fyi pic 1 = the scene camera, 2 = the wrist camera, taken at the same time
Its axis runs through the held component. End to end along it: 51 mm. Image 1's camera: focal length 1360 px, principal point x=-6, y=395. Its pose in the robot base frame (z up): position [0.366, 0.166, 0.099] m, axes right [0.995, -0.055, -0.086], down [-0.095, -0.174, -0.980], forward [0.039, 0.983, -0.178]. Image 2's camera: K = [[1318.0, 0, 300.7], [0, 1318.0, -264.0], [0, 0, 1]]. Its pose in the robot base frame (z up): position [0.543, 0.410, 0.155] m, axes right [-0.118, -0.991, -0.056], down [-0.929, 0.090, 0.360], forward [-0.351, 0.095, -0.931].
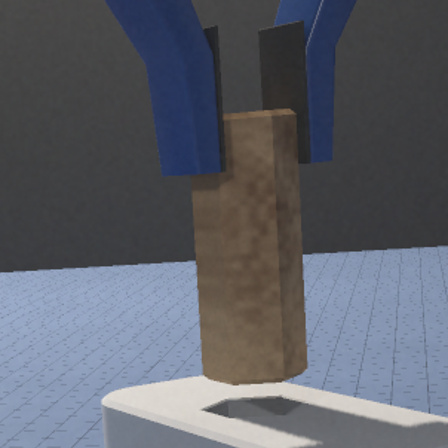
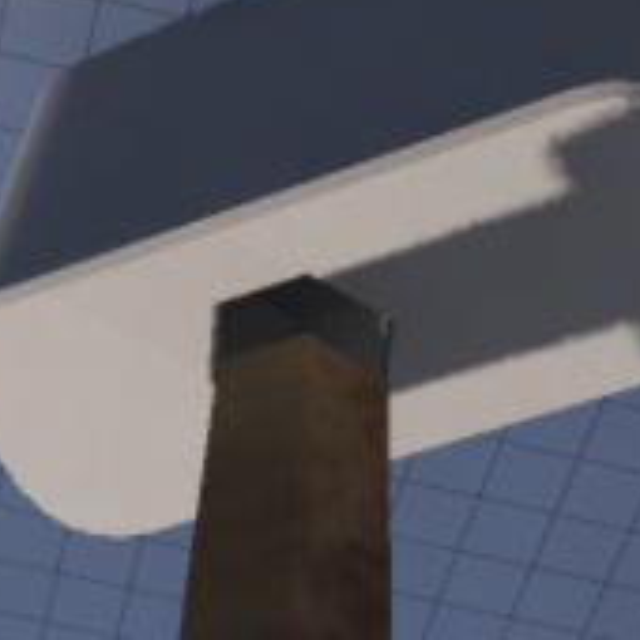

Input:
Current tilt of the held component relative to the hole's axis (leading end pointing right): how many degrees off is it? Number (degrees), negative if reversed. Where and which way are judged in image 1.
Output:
0
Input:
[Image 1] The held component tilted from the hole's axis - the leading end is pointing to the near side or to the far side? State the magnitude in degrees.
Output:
0°
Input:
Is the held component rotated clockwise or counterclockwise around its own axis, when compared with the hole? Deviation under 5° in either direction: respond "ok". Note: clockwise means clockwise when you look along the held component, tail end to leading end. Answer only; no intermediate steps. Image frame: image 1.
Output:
ok
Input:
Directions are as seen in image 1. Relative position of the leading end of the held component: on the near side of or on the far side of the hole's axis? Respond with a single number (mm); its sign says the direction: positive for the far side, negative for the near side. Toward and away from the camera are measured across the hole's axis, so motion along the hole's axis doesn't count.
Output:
-0.4
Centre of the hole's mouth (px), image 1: x=256, y=406
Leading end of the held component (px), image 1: x=255, y=376
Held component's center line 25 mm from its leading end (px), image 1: x=248, y=250
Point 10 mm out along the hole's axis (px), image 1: x=254, y=356
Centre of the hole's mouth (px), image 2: x=300, y=353
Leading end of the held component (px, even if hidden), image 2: x=300, y=399
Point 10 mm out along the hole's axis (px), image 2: x=294, y=430
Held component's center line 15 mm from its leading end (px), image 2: x=291, y=530
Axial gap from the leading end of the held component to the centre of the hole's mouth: 6.0 mm
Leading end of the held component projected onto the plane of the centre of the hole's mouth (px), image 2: x=303, y=353
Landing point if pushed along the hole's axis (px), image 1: x=256, y=406
